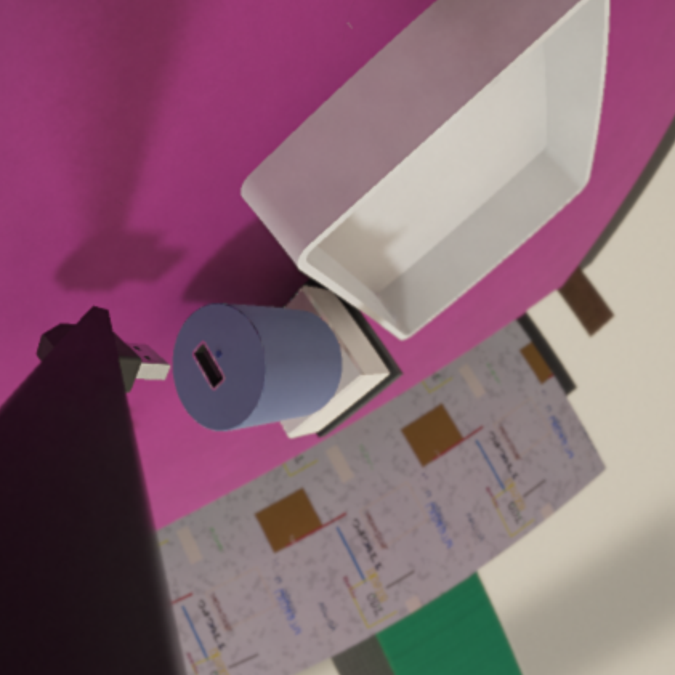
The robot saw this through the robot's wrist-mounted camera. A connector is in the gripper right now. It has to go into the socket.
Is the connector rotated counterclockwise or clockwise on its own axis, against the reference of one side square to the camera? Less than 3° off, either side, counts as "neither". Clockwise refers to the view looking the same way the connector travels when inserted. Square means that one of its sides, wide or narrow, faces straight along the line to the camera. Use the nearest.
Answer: Clockwise
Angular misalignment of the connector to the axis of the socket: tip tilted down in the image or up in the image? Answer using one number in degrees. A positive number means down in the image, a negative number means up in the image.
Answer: 5
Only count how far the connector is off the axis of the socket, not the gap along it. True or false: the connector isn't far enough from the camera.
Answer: False
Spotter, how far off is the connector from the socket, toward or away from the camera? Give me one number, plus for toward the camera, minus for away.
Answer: -4 mm
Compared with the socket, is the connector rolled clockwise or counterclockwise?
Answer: Counterclockwise
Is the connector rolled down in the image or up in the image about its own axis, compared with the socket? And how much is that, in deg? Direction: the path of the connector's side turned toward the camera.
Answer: 23° up
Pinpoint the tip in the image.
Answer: (156, 361)
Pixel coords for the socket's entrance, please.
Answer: (208, 365)
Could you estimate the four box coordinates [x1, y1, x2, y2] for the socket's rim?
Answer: [193, 342, 224, 388]
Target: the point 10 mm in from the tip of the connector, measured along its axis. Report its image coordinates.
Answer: (126, 359)
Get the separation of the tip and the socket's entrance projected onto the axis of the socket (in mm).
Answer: 16
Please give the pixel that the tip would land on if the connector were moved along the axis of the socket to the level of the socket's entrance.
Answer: (198, 359)
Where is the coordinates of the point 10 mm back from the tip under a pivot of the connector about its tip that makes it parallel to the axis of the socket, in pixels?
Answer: (126, 363)
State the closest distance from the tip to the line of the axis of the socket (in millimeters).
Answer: 4
